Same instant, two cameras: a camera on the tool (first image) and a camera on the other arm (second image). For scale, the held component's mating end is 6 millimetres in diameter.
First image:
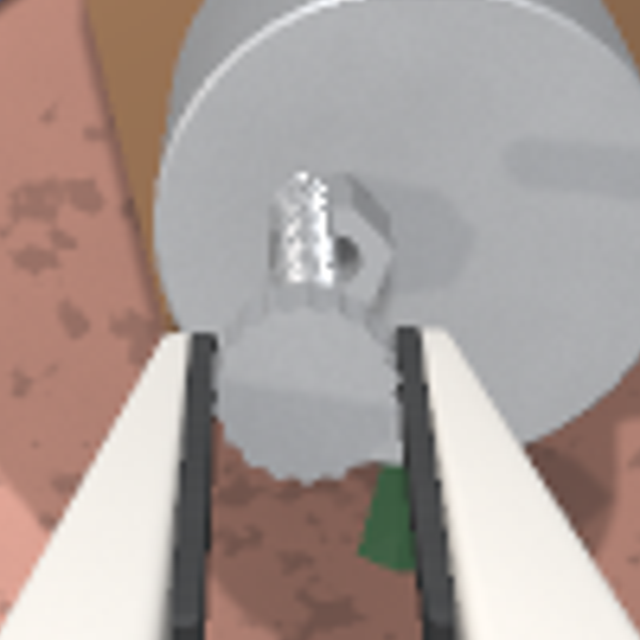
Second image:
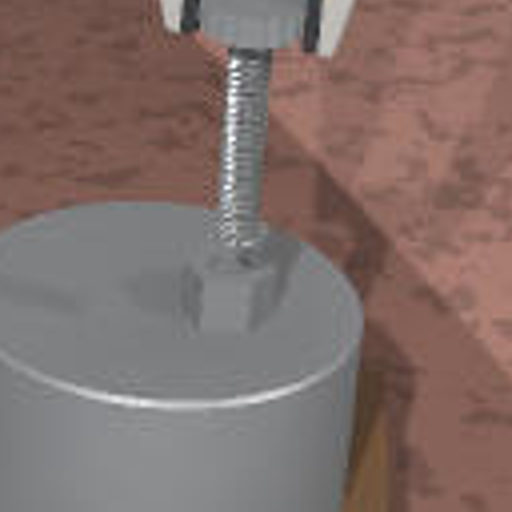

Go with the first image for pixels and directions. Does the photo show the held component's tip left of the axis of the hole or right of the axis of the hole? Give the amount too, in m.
Left, 0.0026 m
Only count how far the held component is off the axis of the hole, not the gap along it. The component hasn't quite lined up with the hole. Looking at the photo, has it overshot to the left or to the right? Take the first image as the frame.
It has overshot to the left.
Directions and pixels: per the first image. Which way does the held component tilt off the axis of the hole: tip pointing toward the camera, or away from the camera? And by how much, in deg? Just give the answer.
Away, 6 deg
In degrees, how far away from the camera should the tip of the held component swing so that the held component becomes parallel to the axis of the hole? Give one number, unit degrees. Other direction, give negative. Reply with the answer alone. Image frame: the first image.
-6
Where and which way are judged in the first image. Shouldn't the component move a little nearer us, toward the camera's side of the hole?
No
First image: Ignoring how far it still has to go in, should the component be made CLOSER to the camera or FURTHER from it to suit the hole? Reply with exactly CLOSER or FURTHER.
FURTHER
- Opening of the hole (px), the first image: [331, 260]
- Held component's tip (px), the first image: [303, 203]
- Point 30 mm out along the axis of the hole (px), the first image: [341, 439]
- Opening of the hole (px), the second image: [230, 263]
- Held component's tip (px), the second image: [236, 235]
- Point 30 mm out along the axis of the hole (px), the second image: [249, 69]
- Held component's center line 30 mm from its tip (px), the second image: [251, 38]
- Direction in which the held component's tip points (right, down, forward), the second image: [-0.06, 0.93, 0.37]
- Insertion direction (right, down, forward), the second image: [-0.08, 0.96, 0.28]
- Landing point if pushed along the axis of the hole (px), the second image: [229, 309]
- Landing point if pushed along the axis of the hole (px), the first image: [301, 150]
